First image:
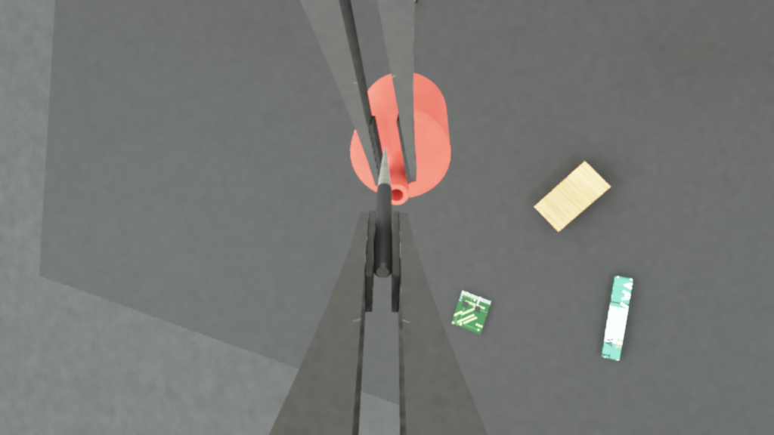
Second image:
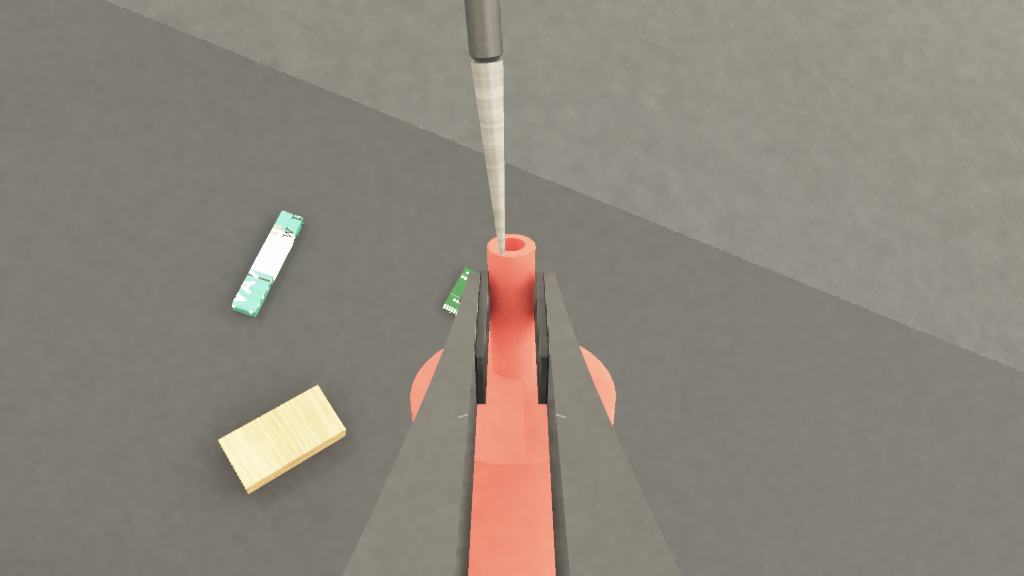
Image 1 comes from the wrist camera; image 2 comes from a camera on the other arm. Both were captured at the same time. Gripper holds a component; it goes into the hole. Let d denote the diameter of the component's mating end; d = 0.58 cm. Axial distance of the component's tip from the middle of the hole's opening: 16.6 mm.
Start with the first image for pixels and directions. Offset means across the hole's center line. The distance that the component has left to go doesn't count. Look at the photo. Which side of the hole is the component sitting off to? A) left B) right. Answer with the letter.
A
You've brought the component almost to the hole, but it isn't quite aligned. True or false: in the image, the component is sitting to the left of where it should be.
True
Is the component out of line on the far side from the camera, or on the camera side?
On the camera side, 34.9 mm.
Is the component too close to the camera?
Yes.
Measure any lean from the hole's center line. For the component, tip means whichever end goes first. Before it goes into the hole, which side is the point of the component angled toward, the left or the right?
It's angled toward the left.
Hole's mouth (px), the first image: (396, 195)
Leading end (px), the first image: (385, 147)
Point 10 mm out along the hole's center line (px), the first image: (395, 204)
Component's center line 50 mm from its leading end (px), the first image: (384, 202)
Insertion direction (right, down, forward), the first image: [0.06, -0.54, 0.84]
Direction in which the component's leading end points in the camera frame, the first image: [0.01, -0.54, 0.84]
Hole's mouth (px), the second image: (511, 244)
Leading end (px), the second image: (502, 253)
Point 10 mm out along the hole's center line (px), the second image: (510, 210)
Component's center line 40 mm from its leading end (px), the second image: (486, 55)
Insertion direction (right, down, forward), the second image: [0.01, 0.85, 0.52]
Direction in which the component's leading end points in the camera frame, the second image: [0.06, 0.86, 0.51]
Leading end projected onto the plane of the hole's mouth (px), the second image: (503, 320)
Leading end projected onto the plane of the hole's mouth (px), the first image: (387, 133)
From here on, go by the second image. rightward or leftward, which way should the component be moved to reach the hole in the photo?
rightward
